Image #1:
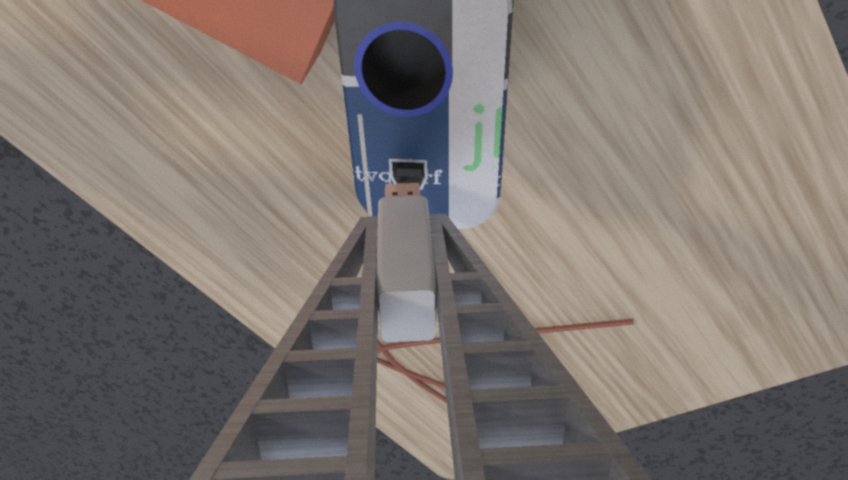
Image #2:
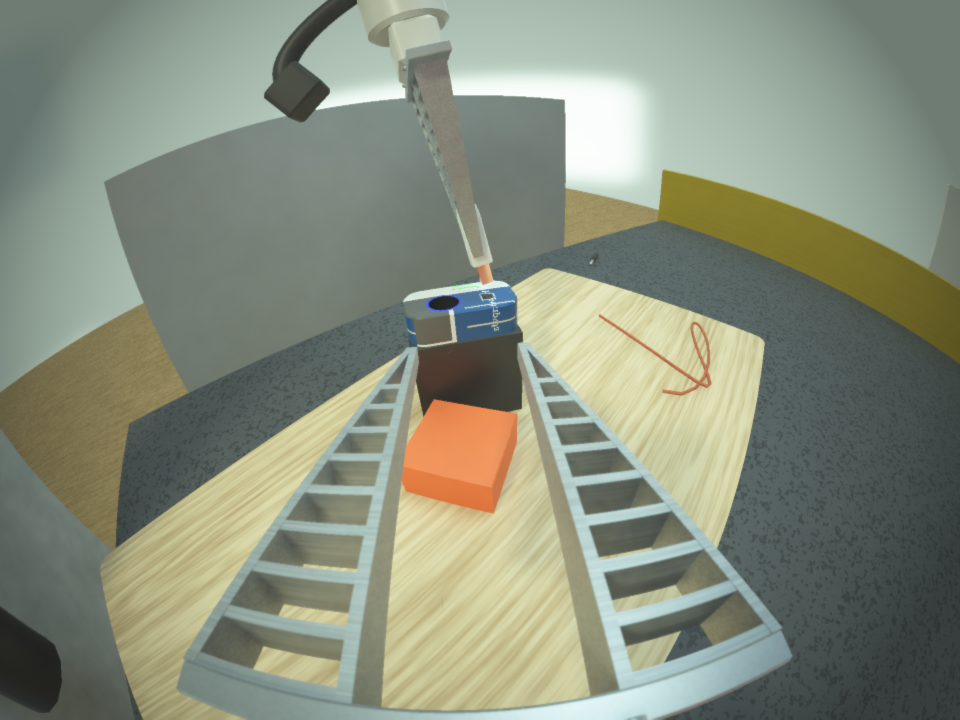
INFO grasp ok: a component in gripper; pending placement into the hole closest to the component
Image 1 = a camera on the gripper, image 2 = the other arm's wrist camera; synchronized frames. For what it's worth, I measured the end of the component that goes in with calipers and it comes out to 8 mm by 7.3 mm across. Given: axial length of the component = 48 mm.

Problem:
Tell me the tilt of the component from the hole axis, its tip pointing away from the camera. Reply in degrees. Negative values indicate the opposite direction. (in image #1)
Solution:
12.1
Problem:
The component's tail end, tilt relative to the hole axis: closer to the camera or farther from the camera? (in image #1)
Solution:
closer
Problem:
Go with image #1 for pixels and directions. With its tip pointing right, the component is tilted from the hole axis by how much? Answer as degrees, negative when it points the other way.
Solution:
-6.8
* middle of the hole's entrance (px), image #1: (408, 174)
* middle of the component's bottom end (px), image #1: (402, 197)
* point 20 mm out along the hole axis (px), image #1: (396, 223)
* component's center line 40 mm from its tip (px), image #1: (406, 291)
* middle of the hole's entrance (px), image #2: (487, 296)
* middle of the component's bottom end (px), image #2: (486, 282)
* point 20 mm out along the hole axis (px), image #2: (486, 266)
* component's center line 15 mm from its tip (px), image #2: (480, 258)
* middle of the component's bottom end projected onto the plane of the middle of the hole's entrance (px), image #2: (487, 296)
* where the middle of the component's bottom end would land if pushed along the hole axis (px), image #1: (408, 174)
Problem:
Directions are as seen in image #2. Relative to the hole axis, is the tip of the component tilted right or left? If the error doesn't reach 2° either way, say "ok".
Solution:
right
